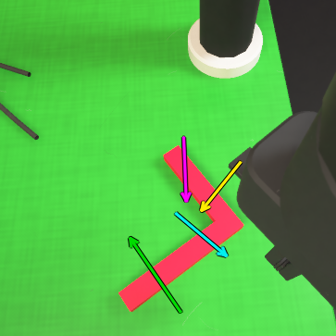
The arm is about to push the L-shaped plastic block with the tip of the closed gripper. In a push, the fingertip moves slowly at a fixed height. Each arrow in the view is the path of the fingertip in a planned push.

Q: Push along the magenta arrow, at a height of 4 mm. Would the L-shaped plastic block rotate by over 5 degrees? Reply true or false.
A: true
